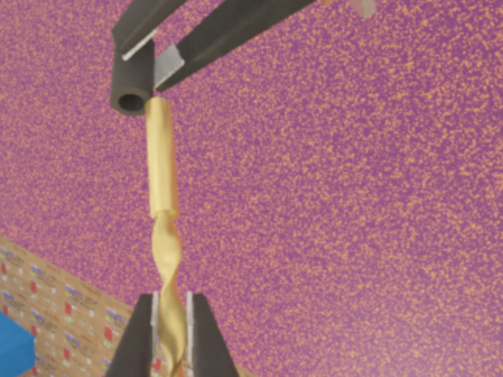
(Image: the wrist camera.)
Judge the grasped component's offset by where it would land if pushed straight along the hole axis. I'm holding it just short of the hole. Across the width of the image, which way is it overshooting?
To the right.
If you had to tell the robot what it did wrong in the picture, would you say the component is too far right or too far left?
I'd say it's too far right.
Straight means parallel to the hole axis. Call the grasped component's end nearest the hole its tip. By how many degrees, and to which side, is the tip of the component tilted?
4° to the left
